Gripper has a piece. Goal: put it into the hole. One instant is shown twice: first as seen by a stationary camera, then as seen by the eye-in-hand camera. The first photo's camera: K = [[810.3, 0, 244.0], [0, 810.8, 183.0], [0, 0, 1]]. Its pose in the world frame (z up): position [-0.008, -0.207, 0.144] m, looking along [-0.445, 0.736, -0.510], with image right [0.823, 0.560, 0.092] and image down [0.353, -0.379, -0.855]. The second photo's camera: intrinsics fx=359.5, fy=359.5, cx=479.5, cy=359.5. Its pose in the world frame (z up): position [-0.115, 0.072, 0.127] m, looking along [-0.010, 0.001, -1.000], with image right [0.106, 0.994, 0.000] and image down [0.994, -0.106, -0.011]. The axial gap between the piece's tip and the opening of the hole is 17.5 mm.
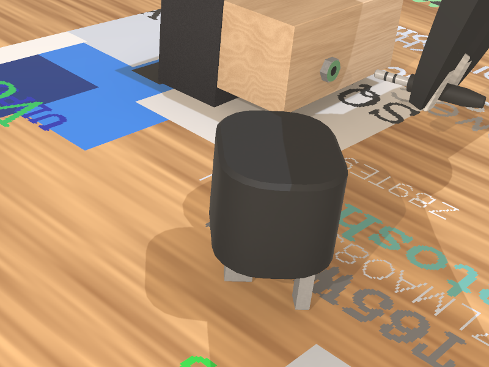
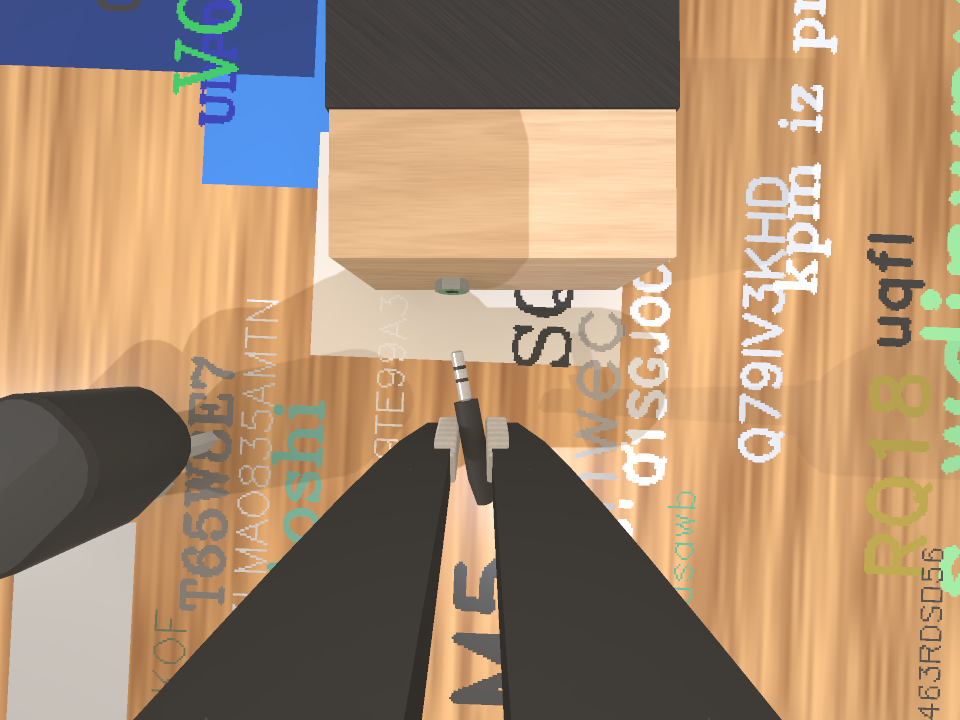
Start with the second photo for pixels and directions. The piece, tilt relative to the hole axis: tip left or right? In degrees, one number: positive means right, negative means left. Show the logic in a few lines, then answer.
Tip at (456, 351)
30 mm back along its center line: (476, 457)
If it were straight, that would be at (456, 459)
The difference has a component of 20.0 px right
At about 3.61 px/mm, that's 20.0 / 3.61 = 5.5 mm
Its tail end leans asin(5.5 / 30) = 11° that way, so its tip points left
Answer: -11

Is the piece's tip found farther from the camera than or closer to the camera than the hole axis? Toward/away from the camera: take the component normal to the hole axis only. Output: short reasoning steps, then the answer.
The second photo: tip at (456, 351), hole at (452, 291)
The first photo: tip at (375, 73), hole at (333, 71)
Let g be the gap along the axis, d the offset away from the second photo's camera, and s the offset to the right in the second photo
s ≈ 1.3 mm
In the second photo it looks 16.2 mm out along the axis: 0.98 g + 0.2 d = 16.2
In the first photo it looks -4.9 mm across the axis (down is positive): 0.93 d - 0.36 s = -4.9
Solving: g = 17.5 mm, d = -4.8 mm
Answer: closer

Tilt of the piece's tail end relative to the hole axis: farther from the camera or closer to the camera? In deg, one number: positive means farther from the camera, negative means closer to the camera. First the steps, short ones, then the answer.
Tip at (456, 351)
30 mm back along its center line: (476, 457)
If it were straight, that would be at (456, 459)
The difference has a component of 1.0 px closer to the camera
At about 0.96 px/mm, that's 1.0 / 0.96 = 1.0 mm
Its tail end leans asin(1.0 / 30) = 2° that way, so its tip points farther from the camera
Answer: -2
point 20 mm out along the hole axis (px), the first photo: (376, 87)
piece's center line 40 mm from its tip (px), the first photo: (477, 100)
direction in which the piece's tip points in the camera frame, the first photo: [-0.87, -0.30, 0.39]
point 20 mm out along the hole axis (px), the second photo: (452, 360)
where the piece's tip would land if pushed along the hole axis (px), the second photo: (456, 288)
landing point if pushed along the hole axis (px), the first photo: (337, 59)
